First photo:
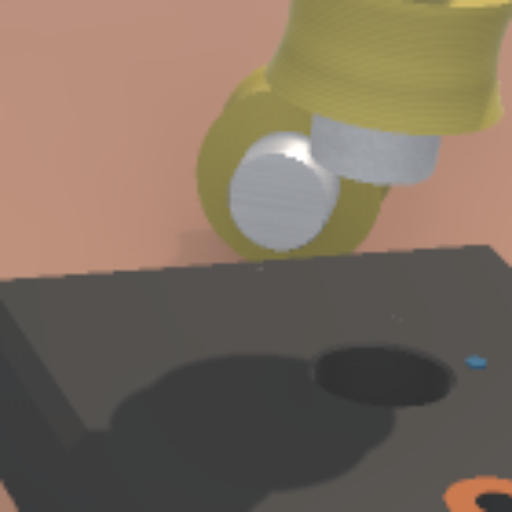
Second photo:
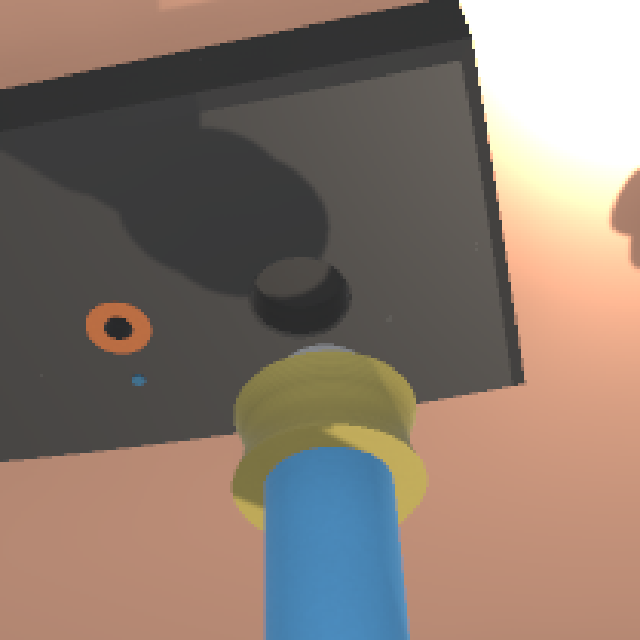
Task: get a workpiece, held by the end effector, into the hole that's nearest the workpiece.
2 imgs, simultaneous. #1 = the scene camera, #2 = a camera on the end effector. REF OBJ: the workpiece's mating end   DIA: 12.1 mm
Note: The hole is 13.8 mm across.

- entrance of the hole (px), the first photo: (382, 373)
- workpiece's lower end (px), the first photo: (370, 162)
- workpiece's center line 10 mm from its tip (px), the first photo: (389, 56)
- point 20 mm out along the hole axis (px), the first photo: (407, 176)
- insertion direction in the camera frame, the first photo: [-0.07, 0.80, 0.60]
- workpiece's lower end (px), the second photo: (323, 377)
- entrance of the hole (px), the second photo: (299, 298)
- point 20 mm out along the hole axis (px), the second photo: (300, 393)
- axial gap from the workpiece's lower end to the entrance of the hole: 20.2 mm
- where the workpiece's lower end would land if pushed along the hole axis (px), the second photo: (320, 281)
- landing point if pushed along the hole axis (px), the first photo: (347, 359)
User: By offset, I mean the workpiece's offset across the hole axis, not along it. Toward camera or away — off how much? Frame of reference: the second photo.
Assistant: 2.9 mm toward the camera.
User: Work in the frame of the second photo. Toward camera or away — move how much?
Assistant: 2.9 mm away from the camera.
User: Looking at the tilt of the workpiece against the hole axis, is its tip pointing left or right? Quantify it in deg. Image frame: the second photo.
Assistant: left, 1 degree
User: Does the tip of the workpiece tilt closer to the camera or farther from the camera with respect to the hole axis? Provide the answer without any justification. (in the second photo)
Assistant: closer
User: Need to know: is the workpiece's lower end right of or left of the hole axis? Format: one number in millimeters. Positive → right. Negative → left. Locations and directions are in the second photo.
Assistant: 3.0
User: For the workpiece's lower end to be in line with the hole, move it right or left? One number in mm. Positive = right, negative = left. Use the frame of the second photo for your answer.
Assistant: -3.0
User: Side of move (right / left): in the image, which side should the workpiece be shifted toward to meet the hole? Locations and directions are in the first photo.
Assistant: Right
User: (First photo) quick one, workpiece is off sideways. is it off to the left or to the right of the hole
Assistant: to the left
